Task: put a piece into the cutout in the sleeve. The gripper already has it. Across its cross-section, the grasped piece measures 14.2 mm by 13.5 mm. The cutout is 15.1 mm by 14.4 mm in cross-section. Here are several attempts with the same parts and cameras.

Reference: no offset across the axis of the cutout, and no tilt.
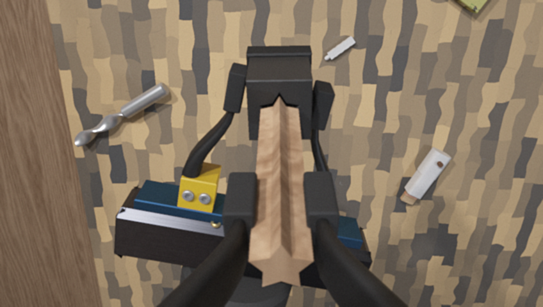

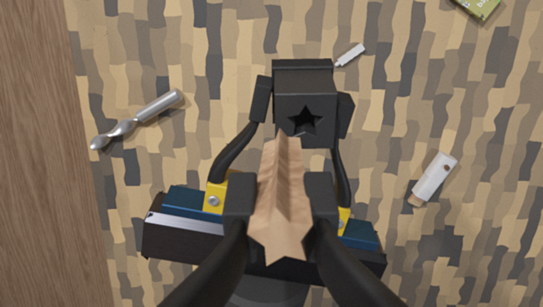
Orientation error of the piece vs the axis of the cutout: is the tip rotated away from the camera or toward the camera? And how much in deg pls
away, 16°
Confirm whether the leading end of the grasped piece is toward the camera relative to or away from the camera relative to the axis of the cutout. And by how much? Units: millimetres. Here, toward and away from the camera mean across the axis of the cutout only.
away, 4 mm
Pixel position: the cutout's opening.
(305, 122)

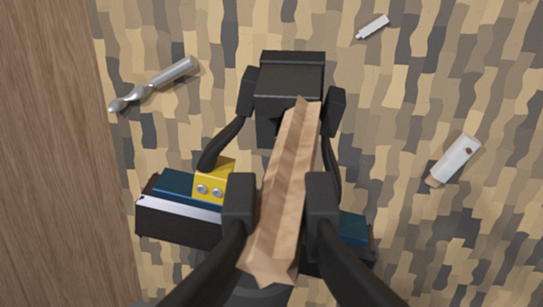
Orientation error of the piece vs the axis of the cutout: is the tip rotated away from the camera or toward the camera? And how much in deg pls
away, 5°
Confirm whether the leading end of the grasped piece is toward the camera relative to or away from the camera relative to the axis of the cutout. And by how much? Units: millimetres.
toward, 8 mm
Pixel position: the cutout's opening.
(286, 125)

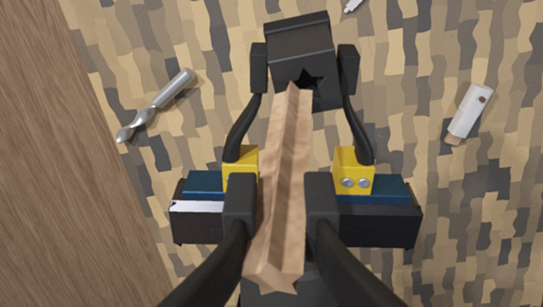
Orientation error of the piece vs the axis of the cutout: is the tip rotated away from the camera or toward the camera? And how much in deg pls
toward, 2°
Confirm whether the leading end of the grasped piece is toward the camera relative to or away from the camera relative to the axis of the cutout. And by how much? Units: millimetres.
0 mm
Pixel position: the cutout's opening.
(306, 86)

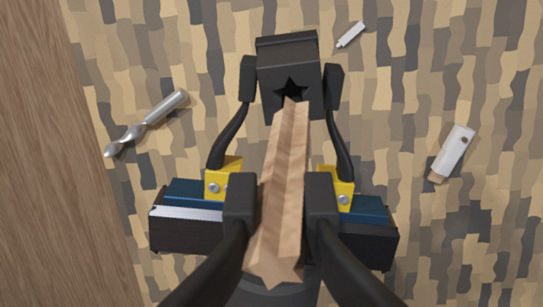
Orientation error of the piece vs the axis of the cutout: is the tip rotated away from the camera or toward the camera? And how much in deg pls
toward, 1°
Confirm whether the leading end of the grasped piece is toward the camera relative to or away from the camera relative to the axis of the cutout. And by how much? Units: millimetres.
away, 2 mm
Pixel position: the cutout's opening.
(291, 94)

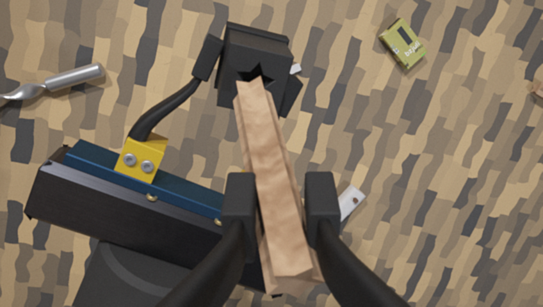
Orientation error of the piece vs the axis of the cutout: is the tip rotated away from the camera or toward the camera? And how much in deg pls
toward, 18°
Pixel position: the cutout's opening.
(254, 82)

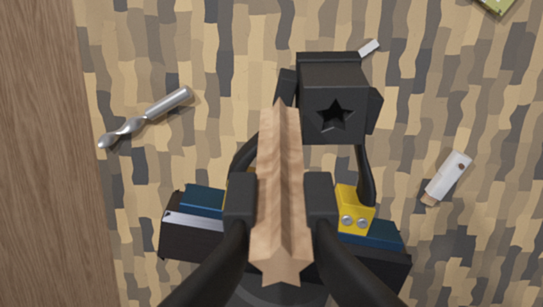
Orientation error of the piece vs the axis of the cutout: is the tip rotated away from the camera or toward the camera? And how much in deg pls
0°
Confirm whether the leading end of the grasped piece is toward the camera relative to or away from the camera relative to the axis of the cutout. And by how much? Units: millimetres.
toward, 6 mm
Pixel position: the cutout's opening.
(334, 117)

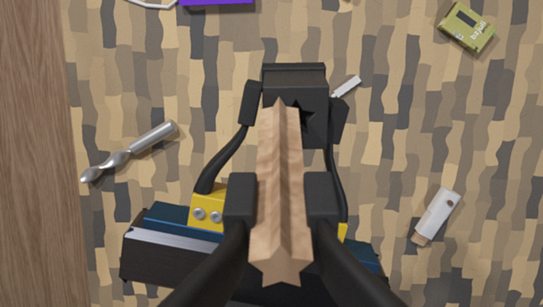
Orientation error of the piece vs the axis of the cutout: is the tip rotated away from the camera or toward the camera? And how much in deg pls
toward, 8°
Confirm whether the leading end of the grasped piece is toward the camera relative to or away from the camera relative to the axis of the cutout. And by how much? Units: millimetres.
toward, 3 mm
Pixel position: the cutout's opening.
(295, 119)
